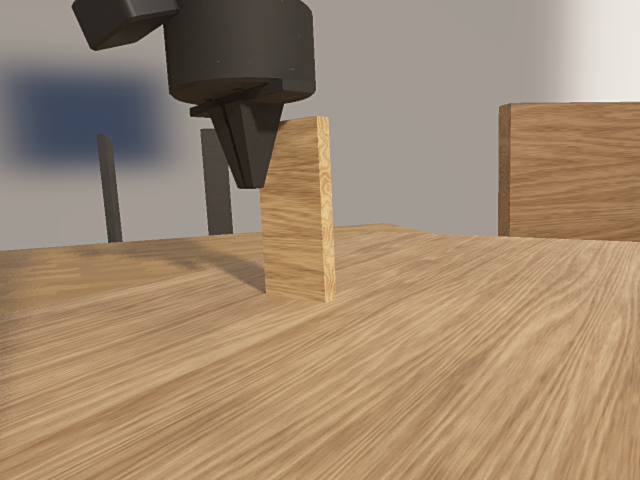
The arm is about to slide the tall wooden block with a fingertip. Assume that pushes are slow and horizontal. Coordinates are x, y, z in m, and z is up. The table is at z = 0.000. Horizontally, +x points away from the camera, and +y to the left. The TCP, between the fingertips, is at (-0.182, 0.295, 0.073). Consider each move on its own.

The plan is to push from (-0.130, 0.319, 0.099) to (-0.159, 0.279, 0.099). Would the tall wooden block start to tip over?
Yes.

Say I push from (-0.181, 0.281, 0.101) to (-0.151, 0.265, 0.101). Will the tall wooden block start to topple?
Yes
